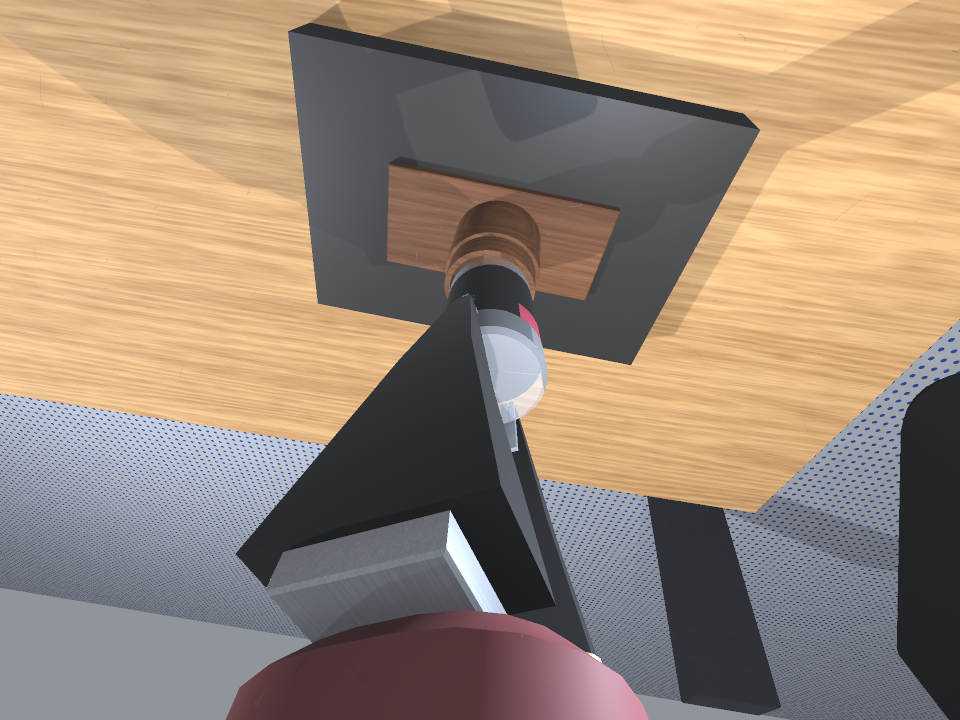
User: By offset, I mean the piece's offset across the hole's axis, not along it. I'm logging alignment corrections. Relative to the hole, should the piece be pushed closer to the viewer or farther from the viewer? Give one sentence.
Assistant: It should be pushed farther from the viewer.
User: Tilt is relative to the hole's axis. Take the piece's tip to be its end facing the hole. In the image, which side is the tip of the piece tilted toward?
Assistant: Left
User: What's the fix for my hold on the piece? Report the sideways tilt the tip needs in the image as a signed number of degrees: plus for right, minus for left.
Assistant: 3°
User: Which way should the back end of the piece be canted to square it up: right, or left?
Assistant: It should be canted left.
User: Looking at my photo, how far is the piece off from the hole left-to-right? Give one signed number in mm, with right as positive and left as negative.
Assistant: +1 mm
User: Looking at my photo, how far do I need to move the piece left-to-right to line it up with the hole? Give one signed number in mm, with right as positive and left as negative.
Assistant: -1 mm
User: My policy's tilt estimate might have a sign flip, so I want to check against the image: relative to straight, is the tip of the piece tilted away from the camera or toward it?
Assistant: The tip is tilted away from the camera.
